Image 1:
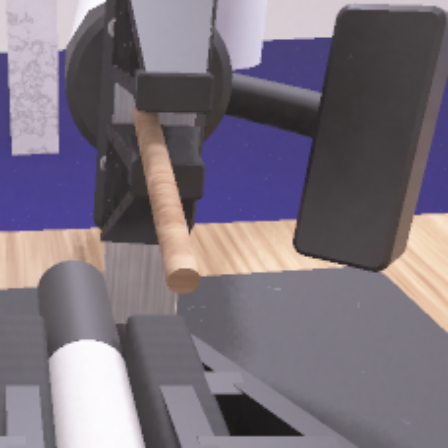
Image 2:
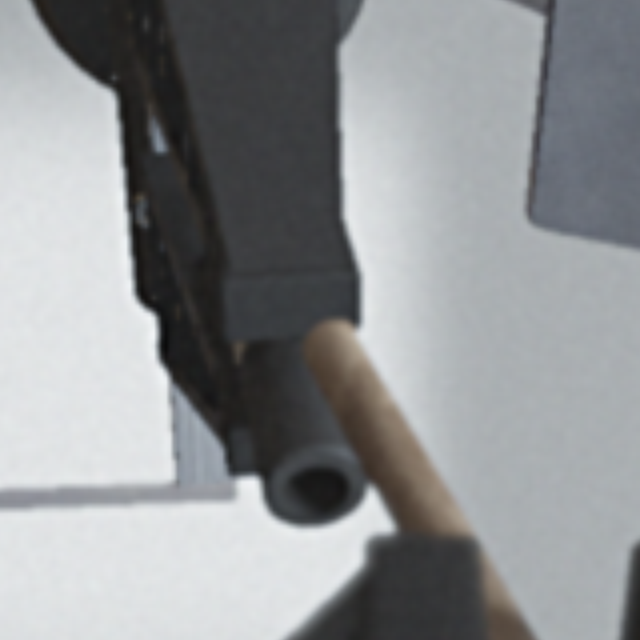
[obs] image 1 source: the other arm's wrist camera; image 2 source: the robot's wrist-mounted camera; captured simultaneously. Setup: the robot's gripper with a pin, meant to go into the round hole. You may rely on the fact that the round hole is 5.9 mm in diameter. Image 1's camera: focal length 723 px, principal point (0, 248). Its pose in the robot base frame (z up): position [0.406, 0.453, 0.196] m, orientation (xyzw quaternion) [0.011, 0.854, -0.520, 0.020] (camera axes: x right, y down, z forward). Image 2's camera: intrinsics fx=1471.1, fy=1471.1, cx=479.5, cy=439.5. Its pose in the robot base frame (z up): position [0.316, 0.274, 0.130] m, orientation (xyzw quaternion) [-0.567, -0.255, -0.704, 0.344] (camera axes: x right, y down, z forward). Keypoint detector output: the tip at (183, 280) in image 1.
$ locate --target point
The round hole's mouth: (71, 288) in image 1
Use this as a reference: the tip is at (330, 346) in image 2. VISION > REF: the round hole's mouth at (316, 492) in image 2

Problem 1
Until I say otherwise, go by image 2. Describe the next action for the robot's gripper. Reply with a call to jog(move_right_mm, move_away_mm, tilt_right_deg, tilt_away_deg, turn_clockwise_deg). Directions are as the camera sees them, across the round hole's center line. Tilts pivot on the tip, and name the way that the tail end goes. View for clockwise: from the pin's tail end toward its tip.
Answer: jog(-3.8, 15.0, -9, 1, 0)

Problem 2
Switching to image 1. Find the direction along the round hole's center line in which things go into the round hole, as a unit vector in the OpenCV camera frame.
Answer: [0.00, 0.49, -0.87]

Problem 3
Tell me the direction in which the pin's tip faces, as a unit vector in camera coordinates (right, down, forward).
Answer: [-0.05, 0.61, -0.79]

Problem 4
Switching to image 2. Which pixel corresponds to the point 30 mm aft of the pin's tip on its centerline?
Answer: (471, 597)

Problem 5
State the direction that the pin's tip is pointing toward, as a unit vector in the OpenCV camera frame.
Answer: [-0.37, -0.57, 0.73]

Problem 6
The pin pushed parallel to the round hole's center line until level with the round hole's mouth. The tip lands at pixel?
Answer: (329, 342)

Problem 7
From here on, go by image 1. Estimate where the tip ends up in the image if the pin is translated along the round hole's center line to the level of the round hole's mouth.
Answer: (184, 282)
